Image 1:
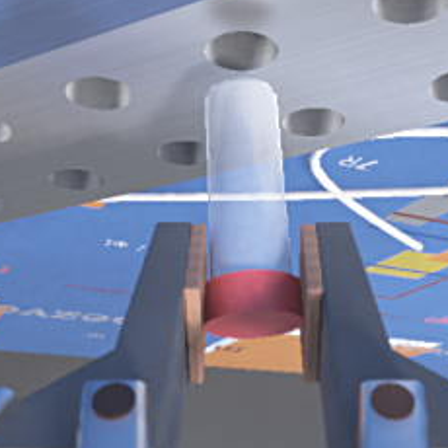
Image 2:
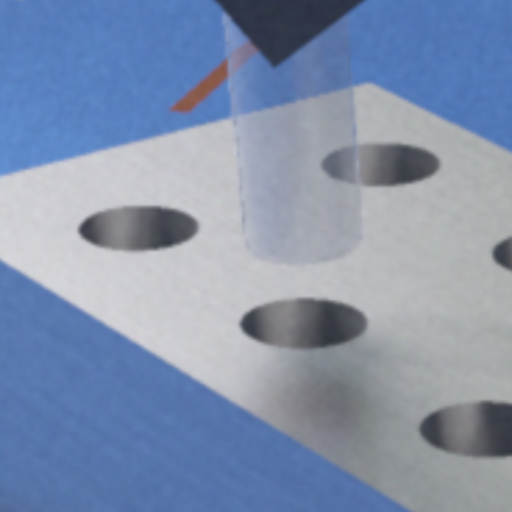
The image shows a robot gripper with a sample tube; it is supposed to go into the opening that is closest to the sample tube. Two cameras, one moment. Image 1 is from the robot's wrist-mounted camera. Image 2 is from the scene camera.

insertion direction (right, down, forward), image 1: [-0.01, -0.87, 0.49]
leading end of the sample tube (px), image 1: (240, 94)

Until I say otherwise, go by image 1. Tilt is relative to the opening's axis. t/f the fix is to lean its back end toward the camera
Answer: false

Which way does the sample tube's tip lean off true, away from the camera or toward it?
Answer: Away
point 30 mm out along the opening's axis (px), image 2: (297, 40)
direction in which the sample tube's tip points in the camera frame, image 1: [-0.06, -0.85, 0.53]
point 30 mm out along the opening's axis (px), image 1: (242, 217)
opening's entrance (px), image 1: (241, 51)
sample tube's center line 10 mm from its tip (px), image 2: (296, 150)
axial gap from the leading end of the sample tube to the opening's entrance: 8.4 mm
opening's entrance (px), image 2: (303, 323)
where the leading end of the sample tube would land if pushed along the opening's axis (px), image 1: (240, 52)
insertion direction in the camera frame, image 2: [0.07, 0.94, 0.32]
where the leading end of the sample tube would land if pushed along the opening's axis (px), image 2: (306, 324)
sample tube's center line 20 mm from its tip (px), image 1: (247, 205)

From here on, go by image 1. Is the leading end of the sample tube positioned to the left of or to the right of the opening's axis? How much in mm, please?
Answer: 0.3 mm left

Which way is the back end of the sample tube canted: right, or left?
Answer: It's canted right.

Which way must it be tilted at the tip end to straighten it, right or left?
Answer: right
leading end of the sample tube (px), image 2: (304, 246)
